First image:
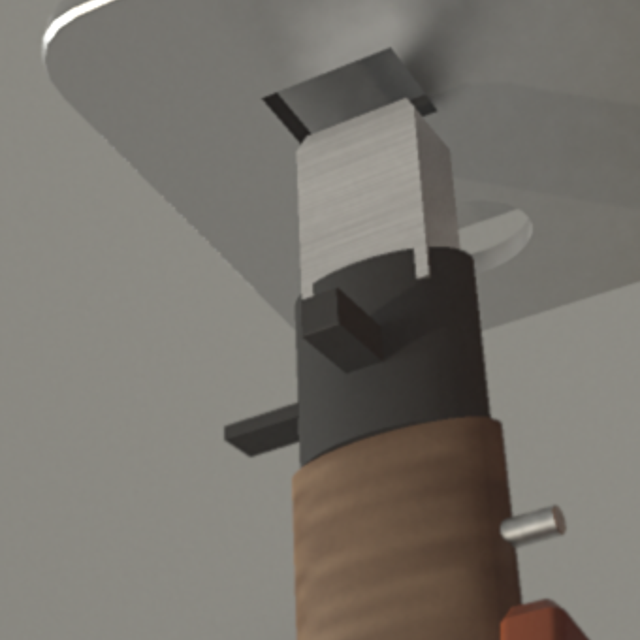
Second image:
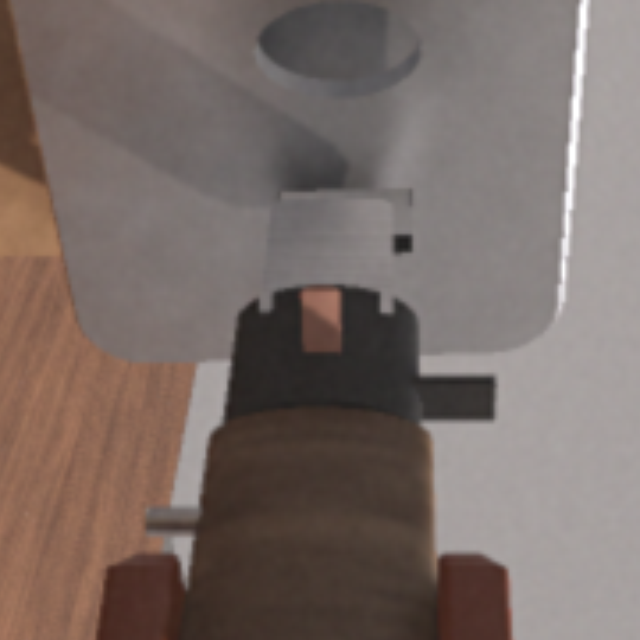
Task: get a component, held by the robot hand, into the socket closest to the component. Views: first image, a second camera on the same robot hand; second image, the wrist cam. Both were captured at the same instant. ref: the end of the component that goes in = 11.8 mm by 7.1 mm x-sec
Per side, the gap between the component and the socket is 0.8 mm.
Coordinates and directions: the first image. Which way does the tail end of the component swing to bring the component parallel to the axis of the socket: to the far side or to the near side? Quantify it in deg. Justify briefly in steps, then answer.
If it were straight, the component would be seen about 45° from end-on
It's seen about 51° from end-on
Its tail end leans 51 - 45 = 6° to the far side, so its leading end points to the near side
Answer: Near side, 6°
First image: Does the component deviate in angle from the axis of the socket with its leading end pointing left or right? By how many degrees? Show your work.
Leading end at (372, 135)
30 mm back along its center line: (393, 429)
If it were straight, that would be at (359, 409)
The difference has a component of 35.7 px right
At about 12.68 px/mm, that's 35.7 / 12.68 = 2.8 mm
Its tail end leans asin(2.8 / 30) = 5° that way, so its leading end points left
Answer: Left, 5°
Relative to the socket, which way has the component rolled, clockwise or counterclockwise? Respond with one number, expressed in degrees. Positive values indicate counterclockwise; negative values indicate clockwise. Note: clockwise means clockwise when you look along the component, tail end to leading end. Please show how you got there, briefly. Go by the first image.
Across its leading end, its midline runs from (324, 154) to (422, 116)
Matched to the socket, that would run from (324, 154) to (421, 116)
So it's rolled about 1° clockwise
Answer: -1
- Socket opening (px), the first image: (350, 104)
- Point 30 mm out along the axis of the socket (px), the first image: (333, 373)
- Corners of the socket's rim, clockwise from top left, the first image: (260, 98), (390, 47), (438, 111), (312, 158)
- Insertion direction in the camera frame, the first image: [-0.02, -0.78, 0.62]
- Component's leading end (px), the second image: (333, 224)
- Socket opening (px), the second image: (346, 223)
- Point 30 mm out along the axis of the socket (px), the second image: (348, 449)
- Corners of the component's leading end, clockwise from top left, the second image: (281, 199), (383, 199), (384, 250), (284, 250)
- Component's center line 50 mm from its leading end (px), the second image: (310, 605)
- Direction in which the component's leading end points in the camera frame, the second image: [0.00, -0.55, 0.84]
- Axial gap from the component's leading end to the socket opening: 2.6 mm
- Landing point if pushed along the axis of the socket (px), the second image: (333, 207)
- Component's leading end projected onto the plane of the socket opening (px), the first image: (373, 115)
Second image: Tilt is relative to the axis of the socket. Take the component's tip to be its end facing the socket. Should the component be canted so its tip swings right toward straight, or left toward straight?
Left
